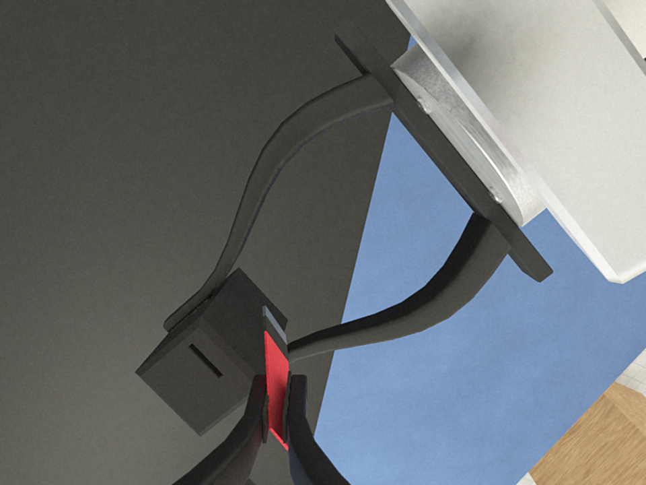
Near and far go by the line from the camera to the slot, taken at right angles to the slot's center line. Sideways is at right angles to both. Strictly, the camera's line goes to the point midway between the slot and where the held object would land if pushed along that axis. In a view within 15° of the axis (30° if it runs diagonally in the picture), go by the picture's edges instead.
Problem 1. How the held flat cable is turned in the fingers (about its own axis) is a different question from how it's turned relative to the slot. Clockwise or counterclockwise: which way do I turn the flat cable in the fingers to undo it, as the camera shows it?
clockwise

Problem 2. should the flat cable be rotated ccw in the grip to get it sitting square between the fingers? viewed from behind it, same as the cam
no

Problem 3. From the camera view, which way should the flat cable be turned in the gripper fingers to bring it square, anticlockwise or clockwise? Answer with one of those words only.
clockwise

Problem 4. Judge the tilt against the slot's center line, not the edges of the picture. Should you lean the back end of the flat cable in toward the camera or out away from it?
toward

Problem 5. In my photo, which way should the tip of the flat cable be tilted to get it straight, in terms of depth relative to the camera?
Away from the camera

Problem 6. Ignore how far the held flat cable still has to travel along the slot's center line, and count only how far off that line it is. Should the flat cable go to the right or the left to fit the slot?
It should go to the left.

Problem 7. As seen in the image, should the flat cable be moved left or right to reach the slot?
Left

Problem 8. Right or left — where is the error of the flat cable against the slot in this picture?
Right

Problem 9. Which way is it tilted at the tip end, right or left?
left

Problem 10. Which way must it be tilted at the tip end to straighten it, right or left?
right

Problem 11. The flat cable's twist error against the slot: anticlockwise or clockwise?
The twist error is clockwise.

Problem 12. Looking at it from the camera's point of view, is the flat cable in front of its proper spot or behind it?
front
